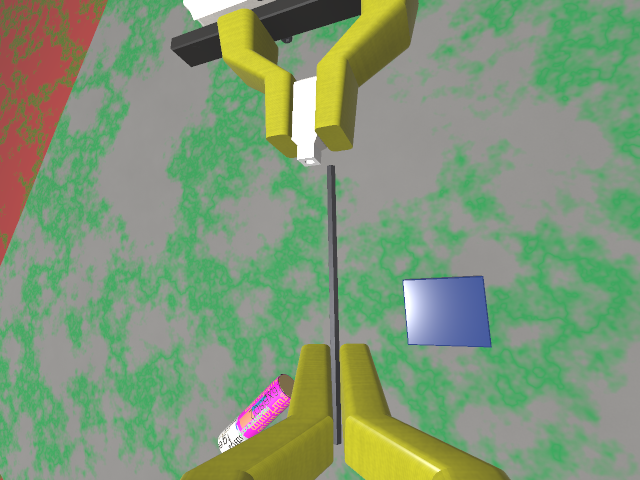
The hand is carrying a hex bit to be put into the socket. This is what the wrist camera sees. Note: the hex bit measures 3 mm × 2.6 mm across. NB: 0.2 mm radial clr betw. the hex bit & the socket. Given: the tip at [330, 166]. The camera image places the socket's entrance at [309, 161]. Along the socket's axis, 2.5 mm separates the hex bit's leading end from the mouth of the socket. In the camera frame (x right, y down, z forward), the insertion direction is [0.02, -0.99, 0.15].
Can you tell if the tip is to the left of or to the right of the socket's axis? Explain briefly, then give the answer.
Tip at [330, 166], socket at [309, 161]
Gap along the axis ≈ 2.5 mm
Pushed straight in, it lands at [331, 159]
Its miss has a component of 21.6 px to the right
Scale that way ≈ 3.02 px/mm
Offset = 21.6 / 3.02 = 7.2 mm
=> right
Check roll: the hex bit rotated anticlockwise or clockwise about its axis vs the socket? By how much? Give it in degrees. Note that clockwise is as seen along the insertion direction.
Unclear from this view: somewhere between 49° clockwise and 1° anticlockwise. A closer look or another angle would help.
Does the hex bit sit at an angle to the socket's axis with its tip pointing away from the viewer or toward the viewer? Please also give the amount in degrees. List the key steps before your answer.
If it were straight, the hex bit would be seen about 68° from end-on
It's seen about 67° from end-on
Its rear end leans 68 - 67 = 1° toward the viewer, so its tip points away from the viewer
=> away, 1°
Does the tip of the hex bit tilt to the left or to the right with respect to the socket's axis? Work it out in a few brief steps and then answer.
Tip at [330, 166]
50 mm back along its center line: [334, 324]
If it were straight, that would be at [328, 324]
The difference has a component of 6.0 px to the right
At about 3.33 px/mm, that's 6.0 / 3.33 = 1.8 mm
Its rear end leans asin(1.8 / 50) = 2° that way, so its tip points to the left
=> left
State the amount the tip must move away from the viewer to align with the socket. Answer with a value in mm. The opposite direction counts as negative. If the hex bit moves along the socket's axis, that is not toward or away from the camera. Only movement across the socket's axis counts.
2.6
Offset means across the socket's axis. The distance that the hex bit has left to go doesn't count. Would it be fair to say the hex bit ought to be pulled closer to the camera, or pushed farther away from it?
pushed
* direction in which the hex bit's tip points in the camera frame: [-0.01, -0.99, 0.16]
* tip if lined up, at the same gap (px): [309, 168]
